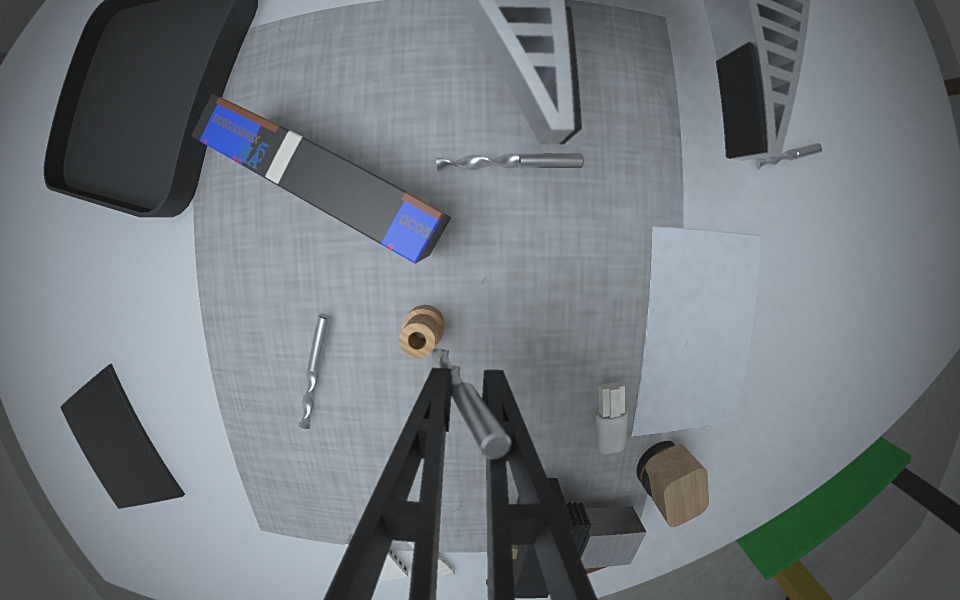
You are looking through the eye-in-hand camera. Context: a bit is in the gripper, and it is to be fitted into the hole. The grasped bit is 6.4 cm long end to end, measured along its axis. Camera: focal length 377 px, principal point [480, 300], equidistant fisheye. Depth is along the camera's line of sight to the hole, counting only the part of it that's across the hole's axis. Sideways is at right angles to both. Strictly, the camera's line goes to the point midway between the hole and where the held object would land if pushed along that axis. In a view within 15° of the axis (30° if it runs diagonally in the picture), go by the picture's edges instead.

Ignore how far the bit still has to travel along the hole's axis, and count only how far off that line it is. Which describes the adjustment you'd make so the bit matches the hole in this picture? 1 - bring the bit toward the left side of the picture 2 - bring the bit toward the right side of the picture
1

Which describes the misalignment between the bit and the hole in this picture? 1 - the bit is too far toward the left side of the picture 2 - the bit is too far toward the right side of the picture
2

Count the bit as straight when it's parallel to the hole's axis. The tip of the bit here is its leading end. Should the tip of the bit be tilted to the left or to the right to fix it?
The tip should be tilted to the right.

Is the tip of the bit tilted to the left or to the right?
The tip is tilted to the left.
